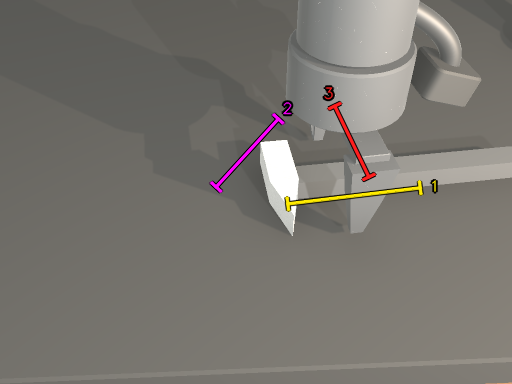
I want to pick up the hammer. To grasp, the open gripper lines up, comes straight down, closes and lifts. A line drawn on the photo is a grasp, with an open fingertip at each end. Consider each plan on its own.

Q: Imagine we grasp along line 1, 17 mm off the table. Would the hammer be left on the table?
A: Yes

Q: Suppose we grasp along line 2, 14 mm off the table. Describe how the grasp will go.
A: The fingers miss it, and close on air.
